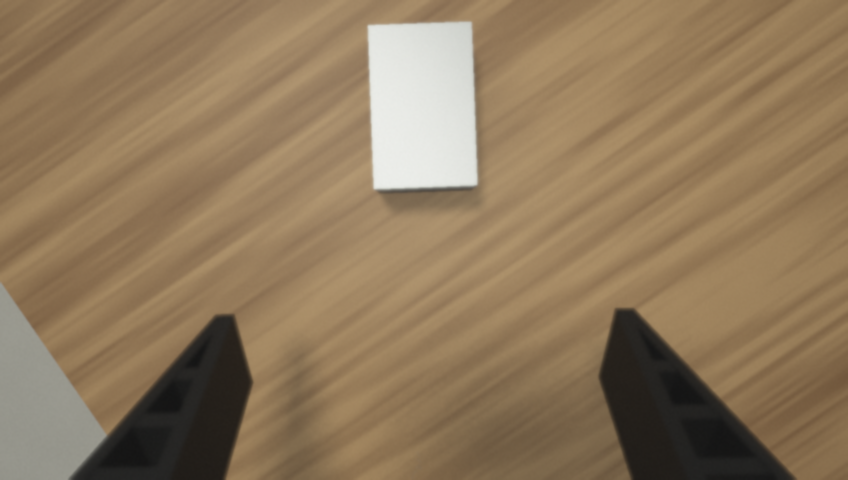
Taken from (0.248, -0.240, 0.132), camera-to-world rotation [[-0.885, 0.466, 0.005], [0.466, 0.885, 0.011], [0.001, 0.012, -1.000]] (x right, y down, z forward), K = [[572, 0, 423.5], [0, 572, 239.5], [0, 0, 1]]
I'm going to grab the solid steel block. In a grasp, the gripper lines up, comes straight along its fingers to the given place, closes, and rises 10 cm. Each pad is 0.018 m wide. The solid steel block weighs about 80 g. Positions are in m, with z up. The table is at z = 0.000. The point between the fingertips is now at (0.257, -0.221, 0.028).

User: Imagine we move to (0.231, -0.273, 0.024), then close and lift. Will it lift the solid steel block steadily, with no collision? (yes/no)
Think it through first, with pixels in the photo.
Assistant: Open fingertips: (246, 38) and (598, 32)
Their height above the table: 0.024 m
Way in: clear.
Between the pads: nothing. They close 0.006 m short of it.
Answer: no
